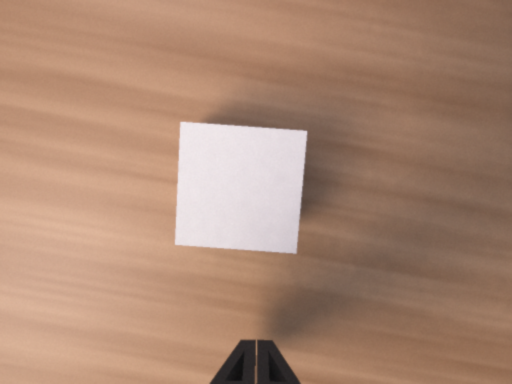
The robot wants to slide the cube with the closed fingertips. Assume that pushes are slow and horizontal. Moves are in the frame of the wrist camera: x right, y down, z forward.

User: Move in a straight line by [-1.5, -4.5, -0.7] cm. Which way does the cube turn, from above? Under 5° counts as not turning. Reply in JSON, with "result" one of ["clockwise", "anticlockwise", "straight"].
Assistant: {"result": "clockwise"}
